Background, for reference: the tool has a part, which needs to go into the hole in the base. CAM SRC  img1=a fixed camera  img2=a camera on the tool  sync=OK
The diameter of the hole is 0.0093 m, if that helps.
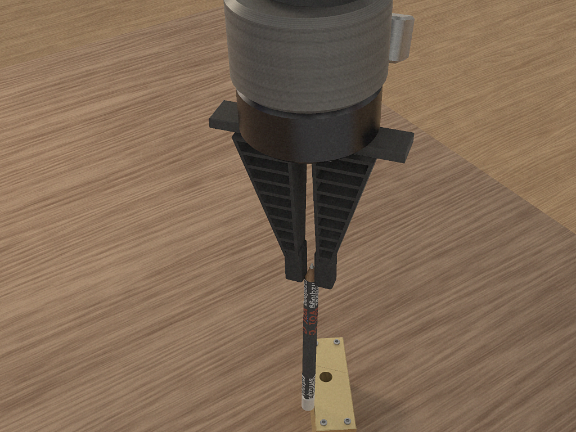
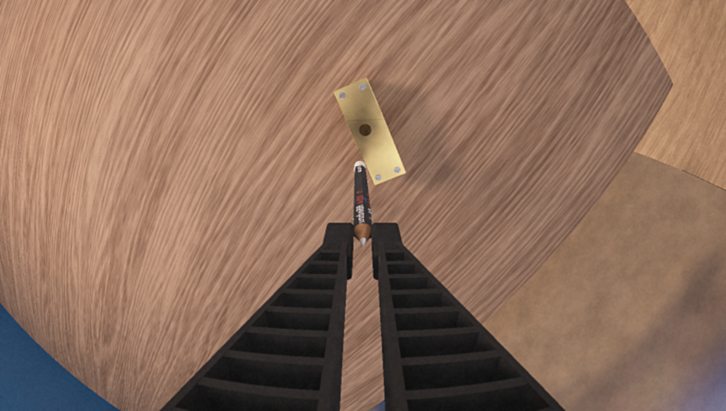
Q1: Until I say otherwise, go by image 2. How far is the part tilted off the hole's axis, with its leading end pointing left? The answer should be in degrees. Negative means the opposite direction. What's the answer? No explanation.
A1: 1
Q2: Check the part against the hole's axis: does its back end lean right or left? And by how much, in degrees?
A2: right, 1°
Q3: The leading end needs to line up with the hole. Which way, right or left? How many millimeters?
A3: right, 4.0 mm
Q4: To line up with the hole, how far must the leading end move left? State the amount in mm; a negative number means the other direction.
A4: -4.0
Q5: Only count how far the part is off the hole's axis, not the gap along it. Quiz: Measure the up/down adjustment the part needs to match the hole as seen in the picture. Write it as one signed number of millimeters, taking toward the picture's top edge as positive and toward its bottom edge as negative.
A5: +28.1 mm
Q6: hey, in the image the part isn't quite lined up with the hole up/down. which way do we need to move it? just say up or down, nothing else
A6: up
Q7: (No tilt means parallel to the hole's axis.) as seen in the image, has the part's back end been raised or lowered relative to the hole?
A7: it's been raised.
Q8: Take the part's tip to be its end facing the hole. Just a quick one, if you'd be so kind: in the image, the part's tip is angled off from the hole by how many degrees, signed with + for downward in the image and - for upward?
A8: +2°
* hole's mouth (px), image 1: x=325, y=376
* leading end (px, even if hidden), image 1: x=307, y=406
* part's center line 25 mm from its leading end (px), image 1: x=308, y=383
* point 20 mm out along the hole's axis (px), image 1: x=326, y=358
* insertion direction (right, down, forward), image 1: [0.02, 0.77, 0.64]
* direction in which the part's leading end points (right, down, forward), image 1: [0.00, 0.78, 0.62]
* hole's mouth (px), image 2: x=365, y=130
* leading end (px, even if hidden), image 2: x=359, y=166
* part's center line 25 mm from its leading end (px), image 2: x=360, y=174
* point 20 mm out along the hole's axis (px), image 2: x=365, y=133
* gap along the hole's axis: 0.3 mm
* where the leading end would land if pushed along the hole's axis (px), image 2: x=359, y=166
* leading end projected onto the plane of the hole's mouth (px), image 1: x=307, y=406
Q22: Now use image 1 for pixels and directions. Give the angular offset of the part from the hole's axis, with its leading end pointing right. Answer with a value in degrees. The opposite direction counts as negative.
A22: -1
